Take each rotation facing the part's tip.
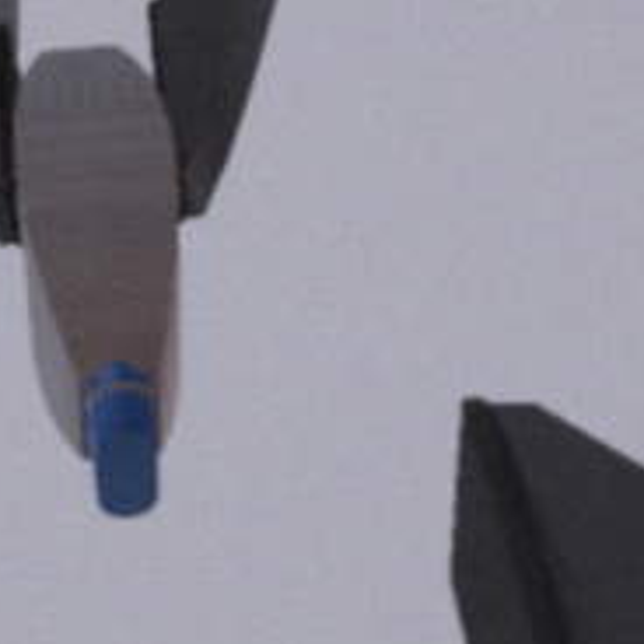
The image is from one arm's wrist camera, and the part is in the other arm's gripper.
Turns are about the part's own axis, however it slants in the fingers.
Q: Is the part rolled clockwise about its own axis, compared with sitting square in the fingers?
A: yes

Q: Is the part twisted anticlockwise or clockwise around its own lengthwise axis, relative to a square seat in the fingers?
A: clockwise
